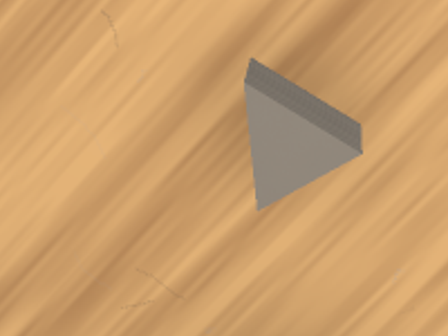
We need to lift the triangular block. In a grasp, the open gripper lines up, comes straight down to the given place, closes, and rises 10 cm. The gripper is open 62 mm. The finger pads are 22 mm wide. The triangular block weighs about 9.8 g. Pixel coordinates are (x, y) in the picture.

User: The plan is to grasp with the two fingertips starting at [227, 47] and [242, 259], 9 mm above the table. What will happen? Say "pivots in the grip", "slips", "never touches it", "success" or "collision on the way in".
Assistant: success
